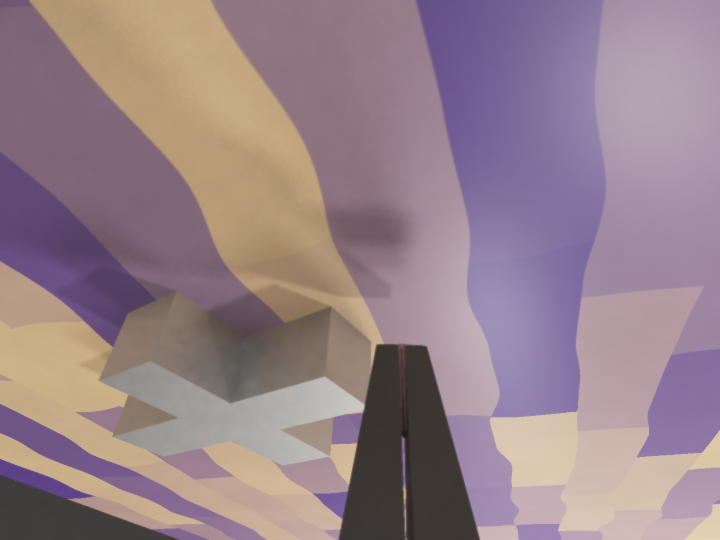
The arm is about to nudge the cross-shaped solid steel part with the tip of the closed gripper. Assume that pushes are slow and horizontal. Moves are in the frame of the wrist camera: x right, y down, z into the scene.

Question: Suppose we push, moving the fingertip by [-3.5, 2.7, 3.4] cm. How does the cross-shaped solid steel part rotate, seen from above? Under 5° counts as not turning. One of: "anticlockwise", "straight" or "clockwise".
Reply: clockwise
